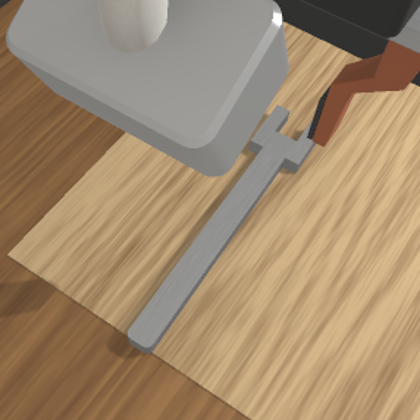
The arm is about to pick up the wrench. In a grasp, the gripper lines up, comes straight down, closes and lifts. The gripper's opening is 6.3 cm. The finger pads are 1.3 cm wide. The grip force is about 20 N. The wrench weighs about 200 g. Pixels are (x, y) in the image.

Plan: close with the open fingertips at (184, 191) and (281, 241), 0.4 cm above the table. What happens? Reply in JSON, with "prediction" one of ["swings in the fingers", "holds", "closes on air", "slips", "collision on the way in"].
{"prediction": "holds"}
